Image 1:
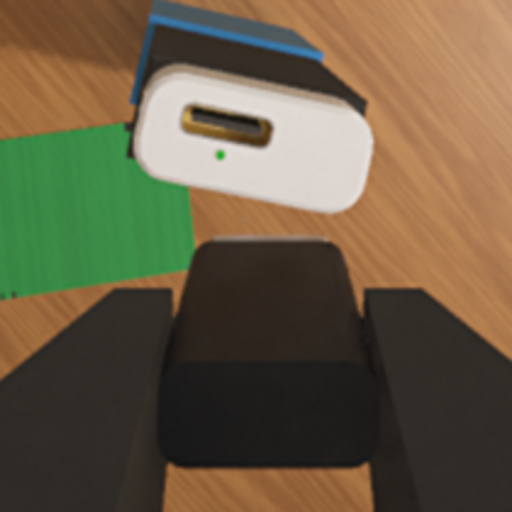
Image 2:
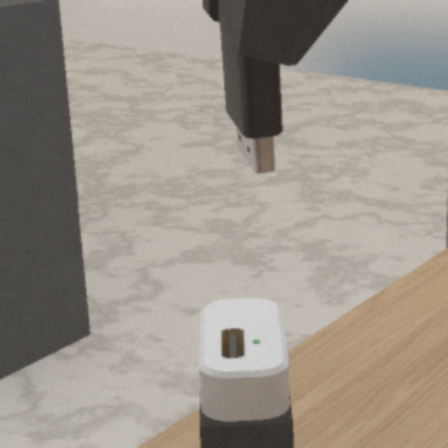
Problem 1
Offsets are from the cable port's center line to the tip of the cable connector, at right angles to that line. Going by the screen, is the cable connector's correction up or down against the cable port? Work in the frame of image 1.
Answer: The correction is up on the screen.
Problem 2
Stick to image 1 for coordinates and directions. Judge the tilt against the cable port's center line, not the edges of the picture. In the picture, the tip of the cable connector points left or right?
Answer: right
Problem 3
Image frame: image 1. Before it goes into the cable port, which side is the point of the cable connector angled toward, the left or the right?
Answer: It's angled toward the right.
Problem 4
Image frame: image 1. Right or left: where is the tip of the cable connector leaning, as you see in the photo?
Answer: right
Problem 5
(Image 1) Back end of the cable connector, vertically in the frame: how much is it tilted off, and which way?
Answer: 3°, up
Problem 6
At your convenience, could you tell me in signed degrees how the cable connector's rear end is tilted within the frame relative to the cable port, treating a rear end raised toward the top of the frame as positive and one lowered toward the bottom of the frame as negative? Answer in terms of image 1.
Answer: +3°
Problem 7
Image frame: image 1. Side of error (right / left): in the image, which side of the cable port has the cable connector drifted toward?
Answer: Right
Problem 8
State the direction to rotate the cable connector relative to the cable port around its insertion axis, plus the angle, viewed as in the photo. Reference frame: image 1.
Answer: clockwise, 13°
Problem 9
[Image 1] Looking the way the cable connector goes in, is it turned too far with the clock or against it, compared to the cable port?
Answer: Against it
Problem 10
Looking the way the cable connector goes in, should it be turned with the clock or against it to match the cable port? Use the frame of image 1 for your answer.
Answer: With it
